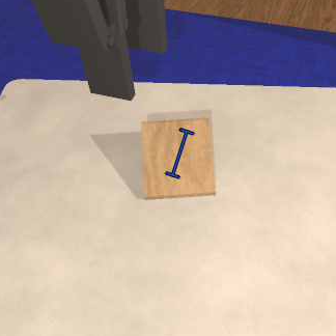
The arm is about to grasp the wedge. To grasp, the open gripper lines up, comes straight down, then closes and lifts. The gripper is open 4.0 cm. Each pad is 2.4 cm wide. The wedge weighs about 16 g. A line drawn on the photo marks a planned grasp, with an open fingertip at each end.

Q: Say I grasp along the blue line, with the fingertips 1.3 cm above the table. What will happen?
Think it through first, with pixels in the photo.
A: Open fingertips: (172, 175) and (186, 131)
Way in: a finger hits the wedge at (188, 121).
Answer: A finger hits the wedge on the way in.
